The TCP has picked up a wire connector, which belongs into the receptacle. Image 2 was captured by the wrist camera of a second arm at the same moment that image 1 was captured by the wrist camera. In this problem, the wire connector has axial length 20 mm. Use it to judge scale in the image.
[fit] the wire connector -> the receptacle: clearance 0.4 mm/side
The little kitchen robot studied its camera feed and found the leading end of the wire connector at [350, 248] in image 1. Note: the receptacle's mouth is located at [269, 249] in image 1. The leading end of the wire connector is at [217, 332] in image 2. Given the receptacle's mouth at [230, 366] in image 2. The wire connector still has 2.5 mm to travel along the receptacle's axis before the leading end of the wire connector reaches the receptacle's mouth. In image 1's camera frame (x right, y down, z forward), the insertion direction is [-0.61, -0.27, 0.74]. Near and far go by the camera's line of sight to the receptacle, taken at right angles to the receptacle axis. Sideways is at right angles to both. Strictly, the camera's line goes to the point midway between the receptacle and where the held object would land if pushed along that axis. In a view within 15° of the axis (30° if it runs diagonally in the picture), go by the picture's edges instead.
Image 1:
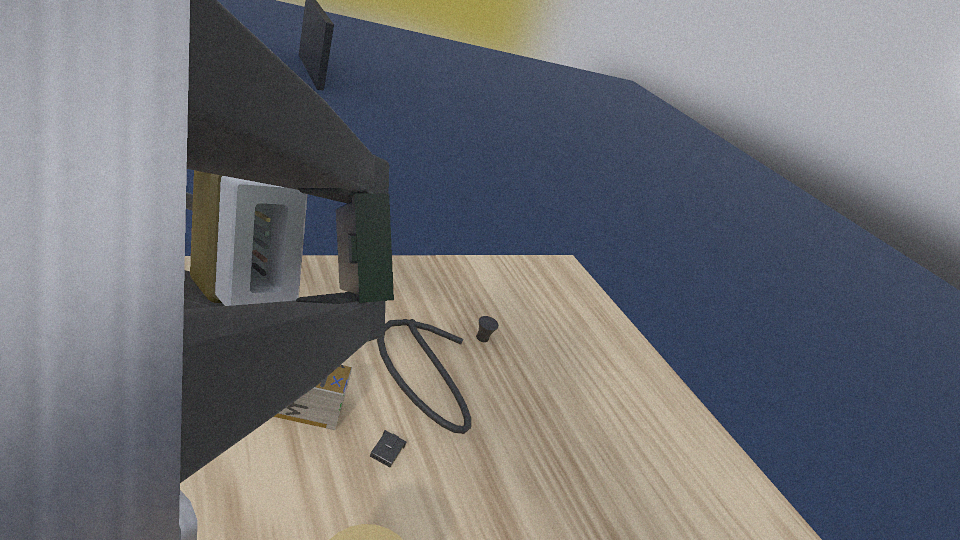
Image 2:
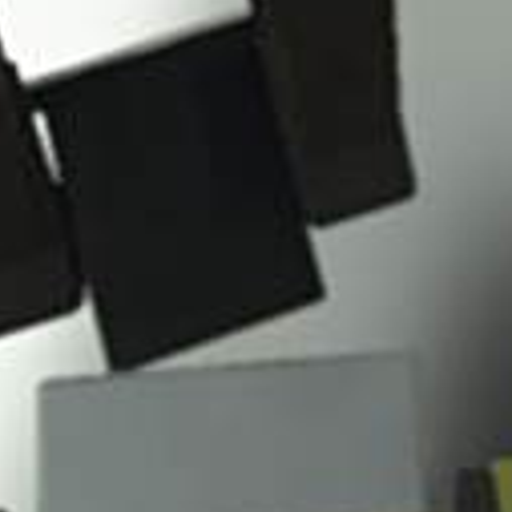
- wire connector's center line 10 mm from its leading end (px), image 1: [361, 248]
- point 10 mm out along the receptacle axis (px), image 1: [288, 263]
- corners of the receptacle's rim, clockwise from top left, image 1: [255, 203], [288, 204], [281, 291], [249, 293]
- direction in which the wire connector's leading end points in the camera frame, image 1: [-0.41, -0.03, 0.91]
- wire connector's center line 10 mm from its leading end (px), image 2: [178, 186]
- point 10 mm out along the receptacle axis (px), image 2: [224, 195]
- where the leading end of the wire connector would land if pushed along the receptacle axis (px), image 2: [218, 372]
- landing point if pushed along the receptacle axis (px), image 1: [344, 245]

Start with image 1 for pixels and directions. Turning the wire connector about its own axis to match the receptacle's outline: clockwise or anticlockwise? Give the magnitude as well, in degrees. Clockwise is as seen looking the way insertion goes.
clockwise, 4 degrees

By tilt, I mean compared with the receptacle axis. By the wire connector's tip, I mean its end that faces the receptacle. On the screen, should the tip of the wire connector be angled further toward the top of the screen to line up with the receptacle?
Yes

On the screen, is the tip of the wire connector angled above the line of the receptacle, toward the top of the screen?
No

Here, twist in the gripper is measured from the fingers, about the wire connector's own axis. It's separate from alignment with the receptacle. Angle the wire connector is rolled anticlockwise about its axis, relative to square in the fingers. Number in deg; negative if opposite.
4

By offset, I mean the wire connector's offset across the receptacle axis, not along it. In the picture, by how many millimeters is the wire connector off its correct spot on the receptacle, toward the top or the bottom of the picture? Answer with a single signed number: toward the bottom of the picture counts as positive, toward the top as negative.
-7.9 mm

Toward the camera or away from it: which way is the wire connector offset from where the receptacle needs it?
Away

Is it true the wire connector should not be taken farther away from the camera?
Yes

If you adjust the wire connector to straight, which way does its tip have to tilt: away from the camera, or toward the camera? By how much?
Toward the camera, 20 degrees

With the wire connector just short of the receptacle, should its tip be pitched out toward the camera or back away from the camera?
Out toward the camera
